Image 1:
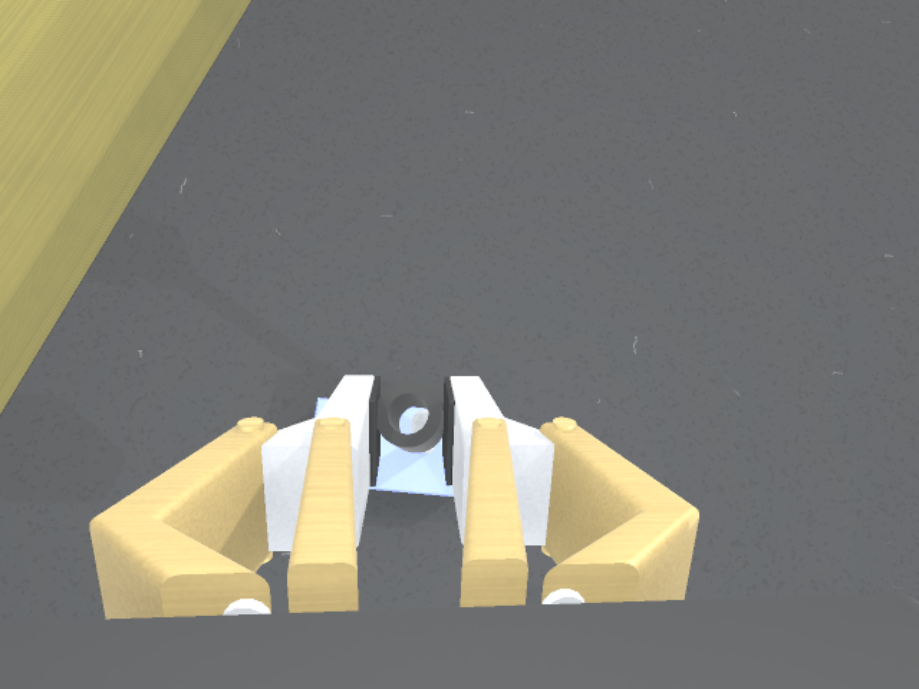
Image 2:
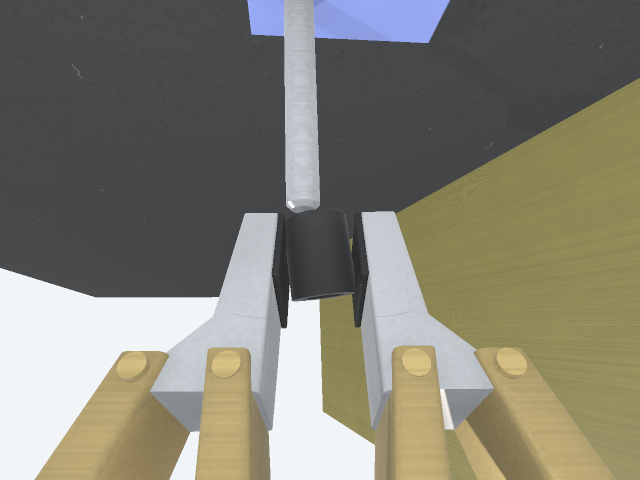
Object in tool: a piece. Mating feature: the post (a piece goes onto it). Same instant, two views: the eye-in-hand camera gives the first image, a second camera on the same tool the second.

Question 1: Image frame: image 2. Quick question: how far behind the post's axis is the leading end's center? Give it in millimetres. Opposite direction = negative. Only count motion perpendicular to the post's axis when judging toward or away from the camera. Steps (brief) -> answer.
Leading end at [314, 218], post at [303, 209]
Gap along the axis ≈ 2.8 mm
Pushed straight on, it lands at [314, 208]
Its miss has a component of 0.6 px toward the viewer
Scale that way ≈ 1.2 px/mm
Offset = 0.6 / 1.2 = 0.5 mm
Answer: -0.5
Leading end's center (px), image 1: [416, 423]
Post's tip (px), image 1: [426, 423]
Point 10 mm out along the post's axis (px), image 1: [427, 419]
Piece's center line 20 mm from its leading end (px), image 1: [408, 413]
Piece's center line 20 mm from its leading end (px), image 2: [324, 294]
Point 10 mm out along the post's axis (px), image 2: [304, 246]
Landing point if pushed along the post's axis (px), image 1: [416, 424]
